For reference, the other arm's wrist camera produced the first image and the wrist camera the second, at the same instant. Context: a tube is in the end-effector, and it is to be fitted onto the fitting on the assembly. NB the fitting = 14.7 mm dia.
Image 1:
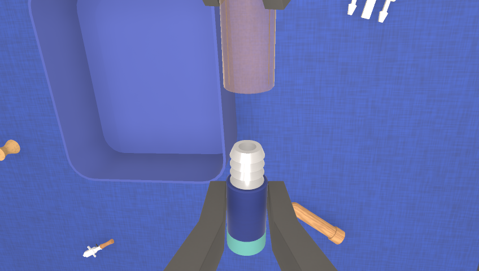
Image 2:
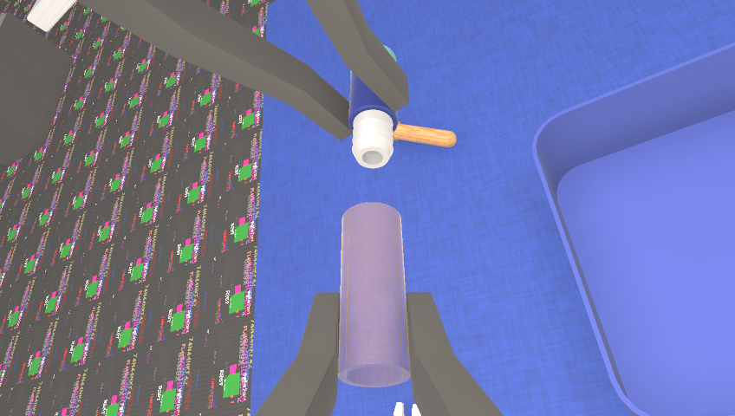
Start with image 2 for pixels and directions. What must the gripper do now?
It's lined up and straight, so slide it straight on.
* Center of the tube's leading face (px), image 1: (248, 85)
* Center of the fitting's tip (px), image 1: (247, 146)
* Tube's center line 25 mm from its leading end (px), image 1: (247, 15)
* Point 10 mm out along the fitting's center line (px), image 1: (247, 124)
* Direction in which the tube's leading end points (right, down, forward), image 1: [0.03, 0.89, 0.45]
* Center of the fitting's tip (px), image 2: (372, 157)
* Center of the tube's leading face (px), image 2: (371, 219)
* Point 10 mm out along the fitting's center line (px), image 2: (372, 180)
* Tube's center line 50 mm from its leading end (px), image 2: (374, 376)
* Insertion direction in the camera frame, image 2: [0.02, -0.81, 0.59]
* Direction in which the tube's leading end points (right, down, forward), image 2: [-0.01, -0.81, 0.59]
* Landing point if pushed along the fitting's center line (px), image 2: (372, 158)
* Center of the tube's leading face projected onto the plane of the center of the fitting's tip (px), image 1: (248, 146)
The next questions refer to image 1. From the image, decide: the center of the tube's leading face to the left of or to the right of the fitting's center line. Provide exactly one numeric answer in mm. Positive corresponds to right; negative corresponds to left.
0.3
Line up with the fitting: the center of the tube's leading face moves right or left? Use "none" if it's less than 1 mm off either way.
none
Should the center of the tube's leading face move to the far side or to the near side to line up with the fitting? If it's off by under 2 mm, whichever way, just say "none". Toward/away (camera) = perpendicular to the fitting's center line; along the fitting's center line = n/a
none
